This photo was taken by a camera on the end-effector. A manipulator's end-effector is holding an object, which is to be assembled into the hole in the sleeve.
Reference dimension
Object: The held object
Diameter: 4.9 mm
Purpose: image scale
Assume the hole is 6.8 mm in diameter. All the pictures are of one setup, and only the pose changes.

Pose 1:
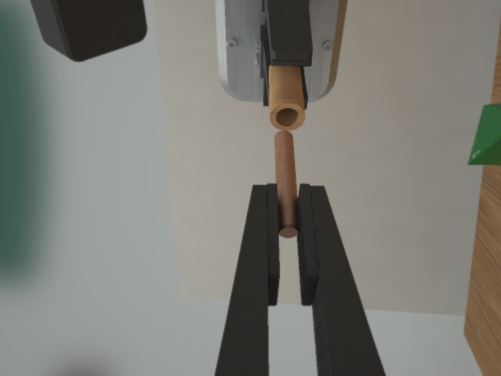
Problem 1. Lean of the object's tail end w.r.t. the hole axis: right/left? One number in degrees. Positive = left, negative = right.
0
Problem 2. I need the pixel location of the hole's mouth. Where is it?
x=287, y=117
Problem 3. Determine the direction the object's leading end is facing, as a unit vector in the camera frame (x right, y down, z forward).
[-0.01, -0.73, 0.68]

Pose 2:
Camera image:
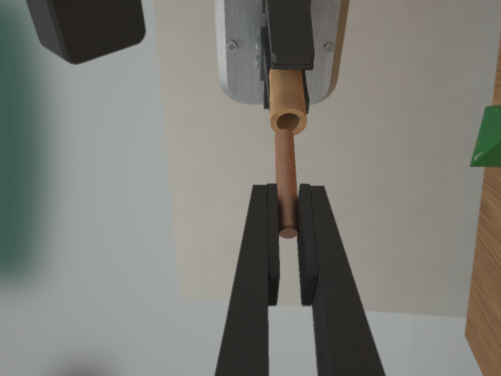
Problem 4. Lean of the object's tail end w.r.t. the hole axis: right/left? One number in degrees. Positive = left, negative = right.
0
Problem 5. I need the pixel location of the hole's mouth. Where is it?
x=288, y=122
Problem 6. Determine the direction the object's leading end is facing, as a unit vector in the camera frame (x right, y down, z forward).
[-0.01, -0.75, 0.66]

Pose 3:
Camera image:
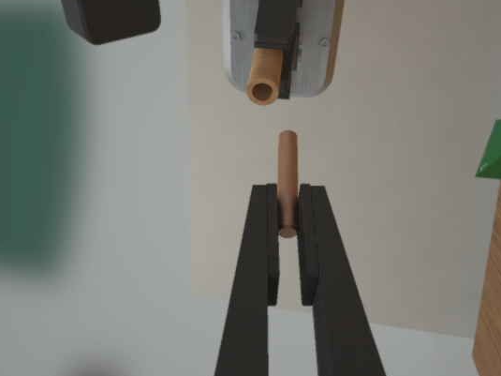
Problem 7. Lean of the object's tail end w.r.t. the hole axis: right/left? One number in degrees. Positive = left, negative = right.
-3
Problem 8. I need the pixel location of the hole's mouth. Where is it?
x=262, y=92
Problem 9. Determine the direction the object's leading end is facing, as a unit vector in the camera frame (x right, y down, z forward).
[0.03, -0.74, 0.68]

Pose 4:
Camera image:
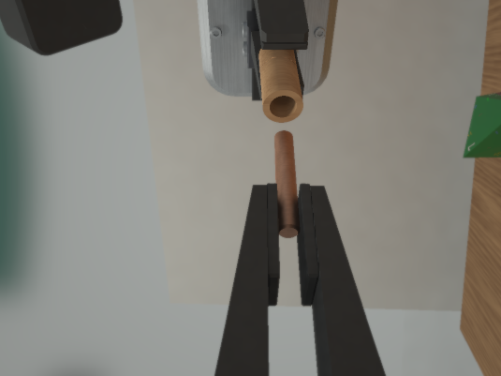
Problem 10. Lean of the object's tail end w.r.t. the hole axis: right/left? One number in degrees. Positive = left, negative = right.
2
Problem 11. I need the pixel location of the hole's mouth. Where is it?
x=283, y=106
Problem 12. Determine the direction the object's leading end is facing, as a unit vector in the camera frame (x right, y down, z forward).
[-0.01, -0.73, 0.68]
